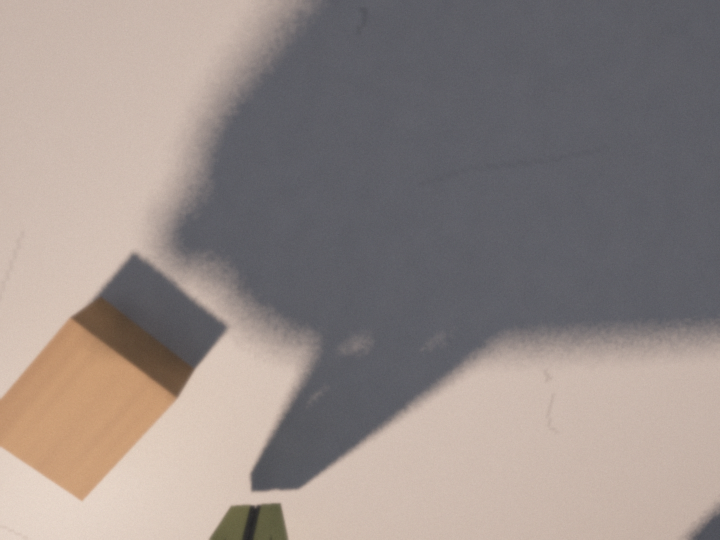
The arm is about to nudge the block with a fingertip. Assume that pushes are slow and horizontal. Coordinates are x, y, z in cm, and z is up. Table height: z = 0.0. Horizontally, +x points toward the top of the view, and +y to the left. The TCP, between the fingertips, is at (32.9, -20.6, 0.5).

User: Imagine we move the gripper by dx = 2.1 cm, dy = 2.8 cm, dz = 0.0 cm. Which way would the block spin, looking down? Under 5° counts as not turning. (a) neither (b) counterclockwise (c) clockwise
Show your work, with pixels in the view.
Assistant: The push goes from (256, 513) to (92, 417).
In the view, it goes mostly left.
The center of mass is at (91, 397).
The push's line passes below the center of mass.
Pushing left, below the center of mass, turns it clockwise.
Answer: c
